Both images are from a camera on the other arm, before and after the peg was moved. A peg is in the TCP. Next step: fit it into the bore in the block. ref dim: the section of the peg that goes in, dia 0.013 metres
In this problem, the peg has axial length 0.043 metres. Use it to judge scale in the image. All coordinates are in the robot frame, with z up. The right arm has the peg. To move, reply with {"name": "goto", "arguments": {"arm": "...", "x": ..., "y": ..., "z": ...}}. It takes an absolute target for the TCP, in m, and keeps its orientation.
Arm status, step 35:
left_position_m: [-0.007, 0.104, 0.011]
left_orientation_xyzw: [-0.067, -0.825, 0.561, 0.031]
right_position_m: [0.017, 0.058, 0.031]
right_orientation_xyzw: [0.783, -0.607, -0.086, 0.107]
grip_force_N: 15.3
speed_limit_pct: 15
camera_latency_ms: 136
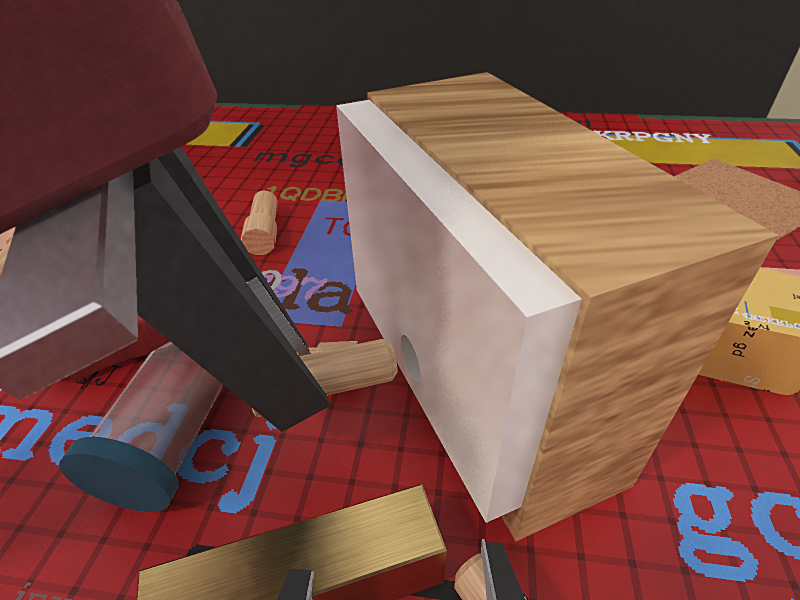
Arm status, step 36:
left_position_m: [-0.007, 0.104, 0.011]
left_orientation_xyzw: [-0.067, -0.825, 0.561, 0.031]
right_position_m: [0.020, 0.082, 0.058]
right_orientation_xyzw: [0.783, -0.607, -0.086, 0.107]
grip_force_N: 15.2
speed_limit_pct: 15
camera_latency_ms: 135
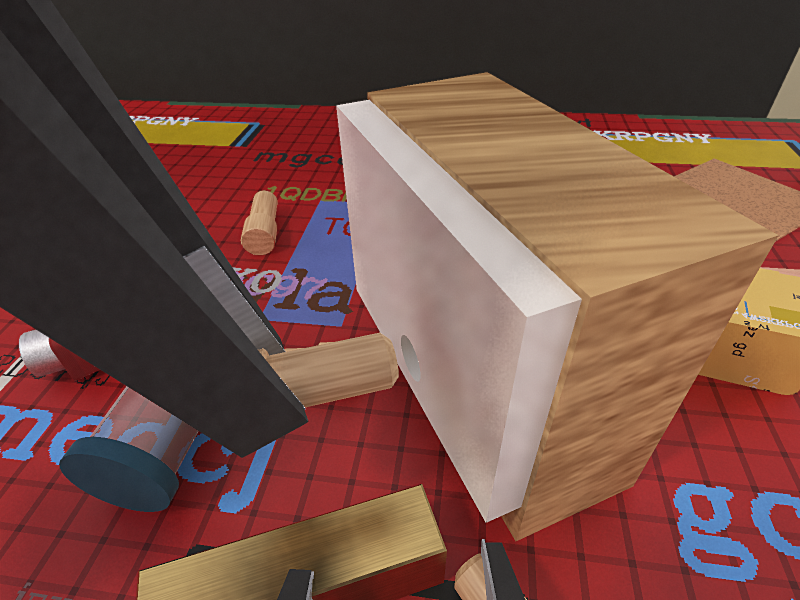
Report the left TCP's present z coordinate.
0.011 m
